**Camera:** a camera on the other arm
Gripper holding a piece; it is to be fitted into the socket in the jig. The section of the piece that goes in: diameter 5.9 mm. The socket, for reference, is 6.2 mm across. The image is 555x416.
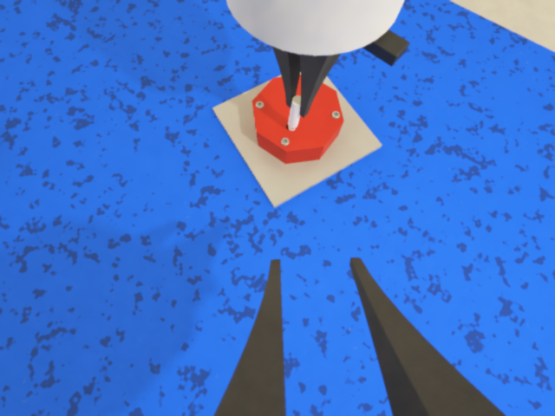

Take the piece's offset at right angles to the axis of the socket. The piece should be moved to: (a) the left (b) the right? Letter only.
a
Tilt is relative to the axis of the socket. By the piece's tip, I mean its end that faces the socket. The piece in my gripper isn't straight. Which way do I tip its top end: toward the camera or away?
Away from the camera.
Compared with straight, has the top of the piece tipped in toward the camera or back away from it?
It has tipped 5 degrees in toward the camera.
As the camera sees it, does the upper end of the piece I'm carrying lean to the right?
Yes
